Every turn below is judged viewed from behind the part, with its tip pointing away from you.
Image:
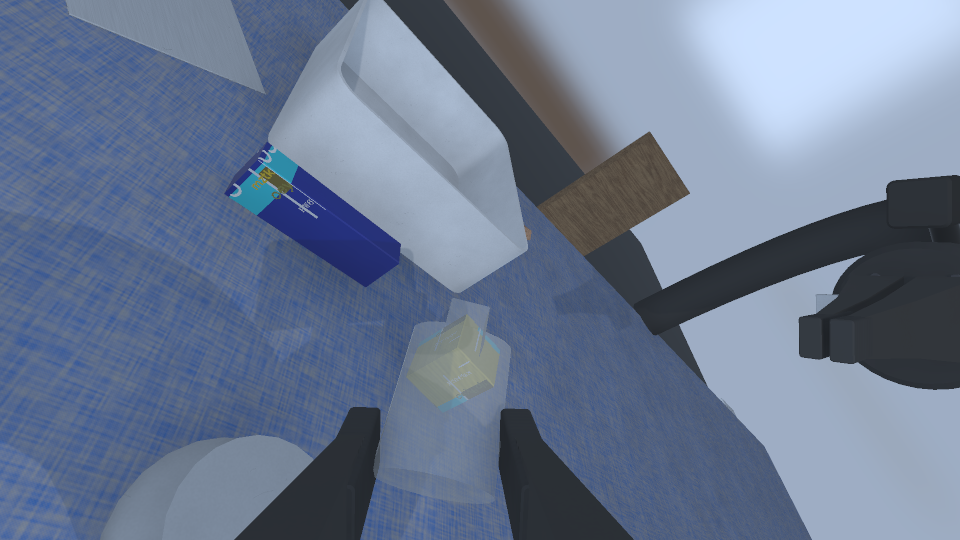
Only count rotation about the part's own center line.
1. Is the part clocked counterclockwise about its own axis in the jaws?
No
